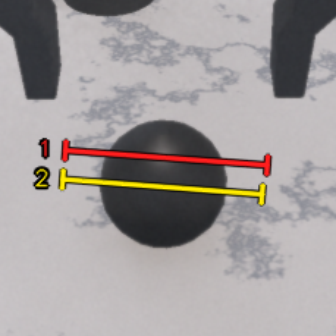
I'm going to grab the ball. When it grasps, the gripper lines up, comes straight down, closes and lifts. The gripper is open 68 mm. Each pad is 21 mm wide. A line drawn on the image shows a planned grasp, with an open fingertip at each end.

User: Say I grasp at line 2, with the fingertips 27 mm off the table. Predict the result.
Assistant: It's held firmly, and lifts cleanly.
